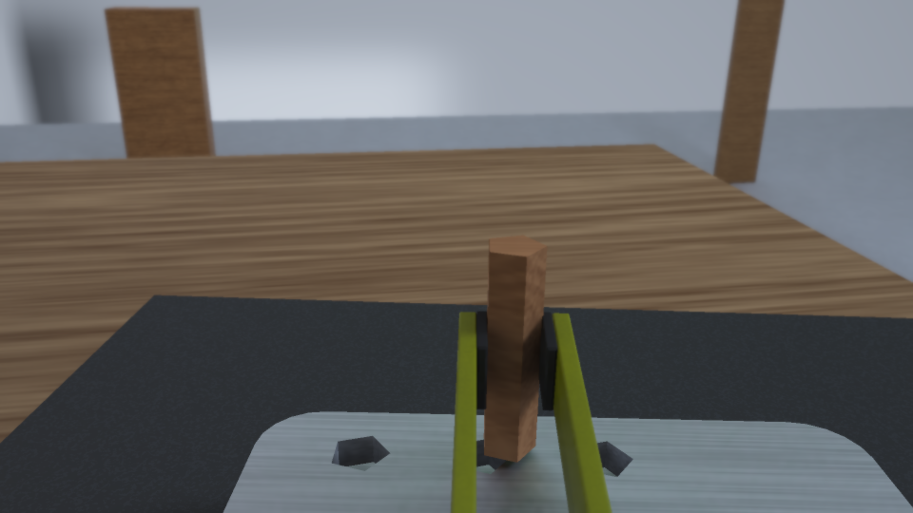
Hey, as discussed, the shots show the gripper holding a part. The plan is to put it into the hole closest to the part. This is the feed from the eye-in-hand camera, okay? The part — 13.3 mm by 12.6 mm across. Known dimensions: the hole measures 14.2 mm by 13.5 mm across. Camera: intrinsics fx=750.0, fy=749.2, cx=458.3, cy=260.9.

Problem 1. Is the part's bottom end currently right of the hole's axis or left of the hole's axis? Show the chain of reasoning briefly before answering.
Bottom at (507, 445), hole at (480, 455)
Gap along the axis ≈ 1.5 mm
Pushed straight in, it lands at (506, 450)
Its miss has a component of 26.0 px right
Scale that way ≈ 4.11 px/mm
Offset = 26.0 / 4.11 = 6.3 mm
Answer: Right
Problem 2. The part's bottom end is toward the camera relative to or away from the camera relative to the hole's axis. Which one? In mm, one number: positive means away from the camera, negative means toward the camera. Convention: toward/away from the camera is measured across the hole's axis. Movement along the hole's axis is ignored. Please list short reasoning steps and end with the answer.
Bottom at (507, 445), hole at (480, 455)
Gap along the axis ≈ 1.5 mm
Pushed straight in, it lands at (506, 450)
Its miss has a component of 6.4 px away from the camera
Scale that way ≈ 2.47 px/mm
Offset = 6.4 / 2.47 = 2.6 mm
Answer: 2.6
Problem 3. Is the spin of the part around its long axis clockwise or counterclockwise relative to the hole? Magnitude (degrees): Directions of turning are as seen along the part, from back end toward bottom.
0 degrees
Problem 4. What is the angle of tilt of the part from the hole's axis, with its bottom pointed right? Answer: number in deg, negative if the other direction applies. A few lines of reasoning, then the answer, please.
Bottom at (507, 445)
50 mm back along its center line: (514, 255)
If it were straight, that would be at (515, 254)
The difference has a component of 0.4 px left
At about 4.57 px/mm, that's 0.4 / 4.57 = 0.1 mm
Its back end leans asin(0.1 / 50) = 0° that way
Answer: 0
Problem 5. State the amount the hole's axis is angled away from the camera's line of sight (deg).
54
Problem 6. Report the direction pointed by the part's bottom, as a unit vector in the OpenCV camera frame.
[-0.01, 0.93, 0.38]
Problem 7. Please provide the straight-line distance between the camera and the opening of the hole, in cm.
18.8 cm
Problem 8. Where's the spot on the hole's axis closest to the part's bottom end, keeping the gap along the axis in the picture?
(480, 450)
